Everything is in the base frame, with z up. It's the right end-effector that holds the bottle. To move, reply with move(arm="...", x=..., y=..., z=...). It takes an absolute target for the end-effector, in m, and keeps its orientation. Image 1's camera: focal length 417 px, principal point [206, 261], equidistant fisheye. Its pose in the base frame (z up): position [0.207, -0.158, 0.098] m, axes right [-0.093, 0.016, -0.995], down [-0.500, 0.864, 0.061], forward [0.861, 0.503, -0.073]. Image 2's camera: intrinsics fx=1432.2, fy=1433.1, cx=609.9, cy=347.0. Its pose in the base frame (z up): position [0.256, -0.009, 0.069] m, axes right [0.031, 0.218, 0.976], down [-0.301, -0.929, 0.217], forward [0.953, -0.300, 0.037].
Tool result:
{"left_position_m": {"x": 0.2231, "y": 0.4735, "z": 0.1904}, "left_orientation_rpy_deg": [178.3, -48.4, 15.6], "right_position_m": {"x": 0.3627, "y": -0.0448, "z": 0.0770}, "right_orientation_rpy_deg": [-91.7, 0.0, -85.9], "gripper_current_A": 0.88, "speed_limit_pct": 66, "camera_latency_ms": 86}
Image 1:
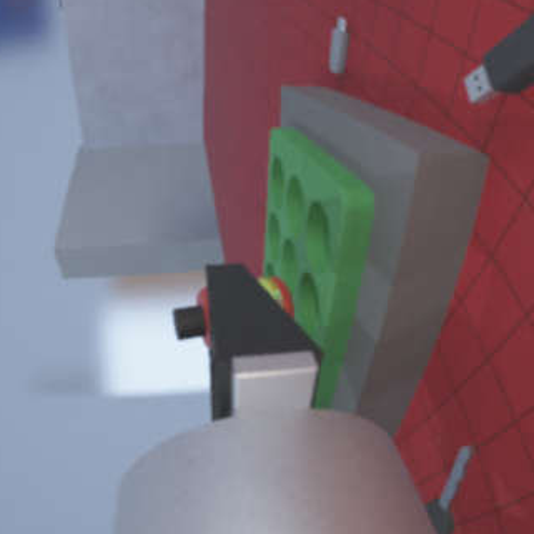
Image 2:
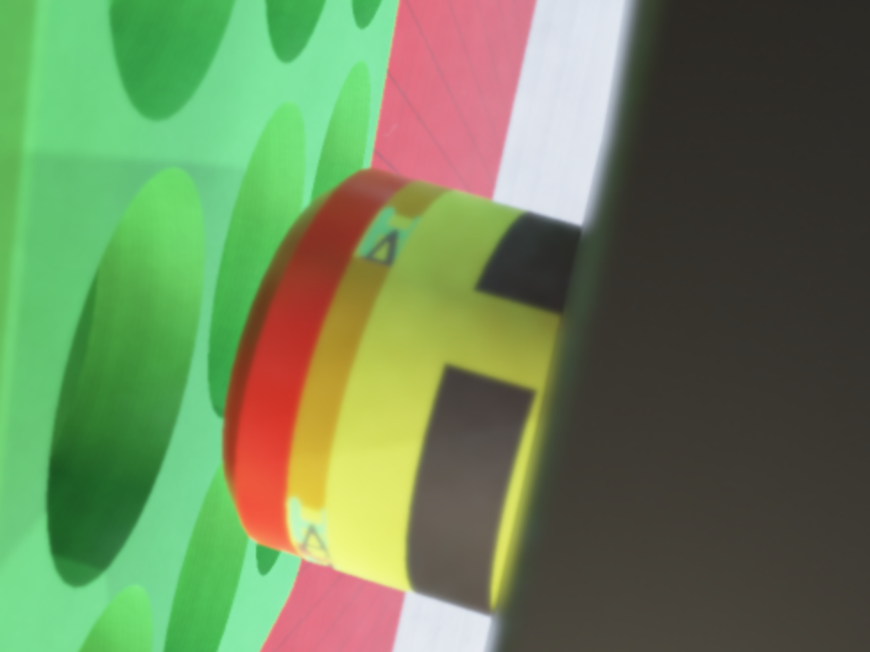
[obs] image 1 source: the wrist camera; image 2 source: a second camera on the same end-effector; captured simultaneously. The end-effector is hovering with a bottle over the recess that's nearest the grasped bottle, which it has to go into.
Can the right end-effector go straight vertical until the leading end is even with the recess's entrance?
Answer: move(arm="right", x=0.3627, y=-0.0448, z=0.0667)
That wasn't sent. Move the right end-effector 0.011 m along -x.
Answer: move(arm="right", x=0.3517, y=-0.0448, z=0.0770)
